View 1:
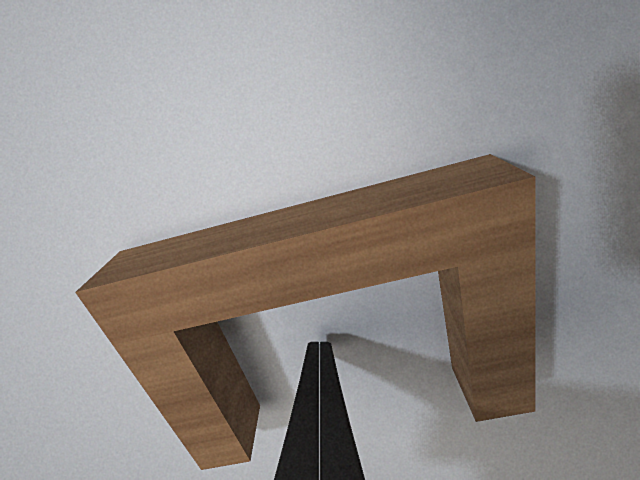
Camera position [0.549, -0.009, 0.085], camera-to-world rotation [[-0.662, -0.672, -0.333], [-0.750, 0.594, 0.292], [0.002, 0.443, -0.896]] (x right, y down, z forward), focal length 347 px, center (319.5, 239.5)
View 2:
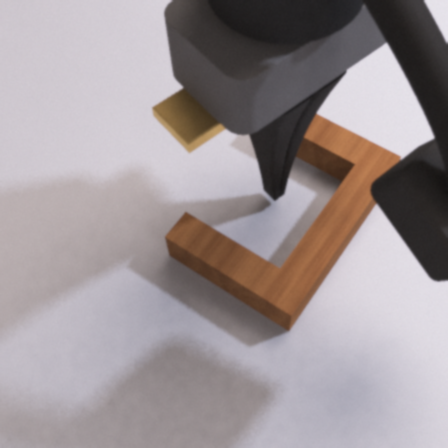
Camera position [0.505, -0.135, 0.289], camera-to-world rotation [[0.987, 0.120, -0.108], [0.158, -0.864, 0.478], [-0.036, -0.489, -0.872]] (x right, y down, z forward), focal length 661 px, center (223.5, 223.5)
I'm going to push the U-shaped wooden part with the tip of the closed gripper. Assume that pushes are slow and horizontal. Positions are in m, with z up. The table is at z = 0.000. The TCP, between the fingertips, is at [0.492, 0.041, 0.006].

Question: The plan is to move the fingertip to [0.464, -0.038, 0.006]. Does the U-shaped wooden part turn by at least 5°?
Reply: Yes

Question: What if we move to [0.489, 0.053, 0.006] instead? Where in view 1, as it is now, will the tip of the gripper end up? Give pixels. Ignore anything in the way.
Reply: [297, 374]

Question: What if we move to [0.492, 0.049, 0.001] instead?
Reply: [302, 351]
